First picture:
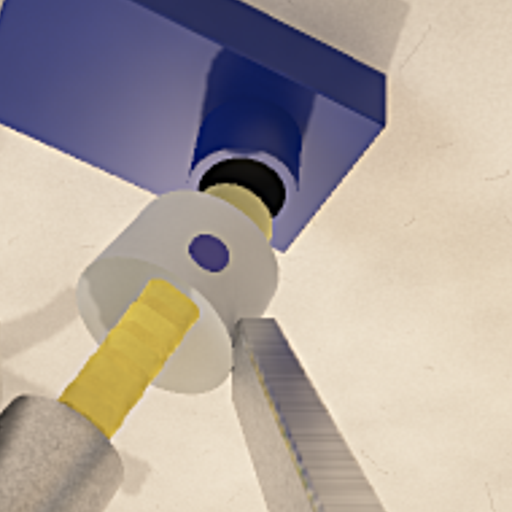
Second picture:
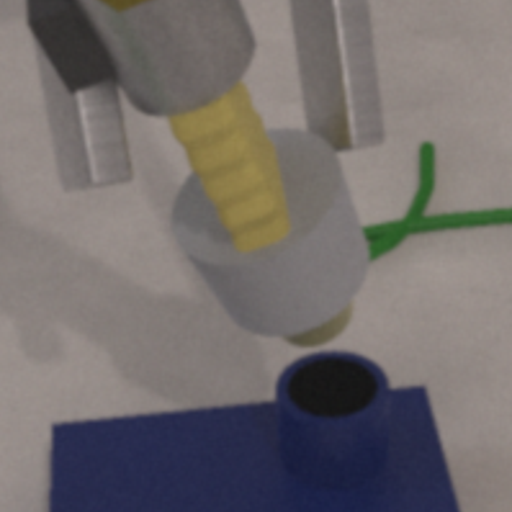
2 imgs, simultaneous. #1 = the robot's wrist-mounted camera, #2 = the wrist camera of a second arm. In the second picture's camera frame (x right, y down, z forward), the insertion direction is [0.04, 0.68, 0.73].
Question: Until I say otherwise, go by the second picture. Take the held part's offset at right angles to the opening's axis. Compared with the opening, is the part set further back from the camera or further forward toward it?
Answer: Further back

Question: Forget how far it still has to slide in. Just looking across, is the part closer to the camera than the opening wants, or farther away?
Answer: farther away

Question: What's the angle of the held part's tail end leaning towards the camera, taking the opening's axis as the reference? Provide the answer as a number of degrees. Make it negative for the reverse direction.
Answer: 11.3

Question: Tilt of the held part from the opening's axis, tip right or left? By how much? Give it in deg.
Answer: right, 16.9°

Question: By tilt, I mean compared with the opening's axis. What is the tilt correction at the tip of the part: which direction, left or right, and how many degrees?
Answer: Left, 16.9°

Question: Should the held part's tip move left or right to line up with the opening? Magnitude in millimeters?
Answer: right, 2 mm

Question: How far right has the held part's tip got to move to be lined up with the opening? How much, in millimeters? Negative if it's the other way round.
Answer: 2

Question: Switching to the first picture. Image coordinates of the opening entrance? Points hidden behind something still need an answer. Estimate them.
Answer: (241, 193)

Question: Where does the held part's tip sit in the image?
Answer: (236, 217)

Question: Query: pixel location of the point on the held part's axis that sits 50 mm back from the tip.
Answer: (76, 429)

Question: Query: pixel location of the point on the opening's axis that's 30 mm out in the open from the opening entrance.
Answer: (223, 313)

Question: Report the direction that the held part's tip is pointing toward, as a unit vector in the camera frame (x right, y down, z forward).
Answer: [0.51, -0.67, 0.55]

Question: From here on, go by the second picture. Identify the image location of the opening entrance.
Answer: (332, 387)

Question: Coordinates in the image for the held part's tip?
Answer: (315, 315)

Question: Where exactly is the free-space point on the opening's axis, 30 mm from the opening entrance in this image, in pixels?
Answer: (328, 238)

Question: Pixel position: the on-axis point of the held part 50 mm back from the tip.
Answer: (198, 82)

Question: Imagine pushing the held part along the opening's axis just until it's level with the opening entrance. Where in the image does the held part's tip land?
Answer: (317, 372)

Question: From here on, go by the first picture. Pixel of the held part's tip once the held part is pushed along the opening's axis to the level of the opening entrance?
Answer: (243, 172)
